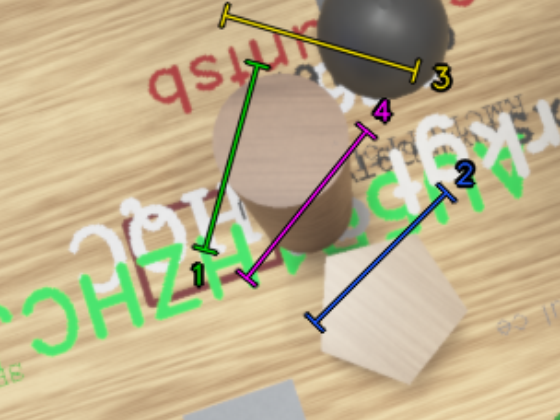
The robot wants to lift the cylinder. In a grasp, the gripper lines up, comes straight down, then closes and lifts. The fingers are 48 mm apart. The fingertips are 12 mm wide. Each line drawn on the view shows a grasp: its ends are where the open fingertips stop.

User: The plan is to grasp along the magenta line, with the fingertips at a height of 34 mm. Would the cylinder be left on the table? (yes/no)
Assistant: no
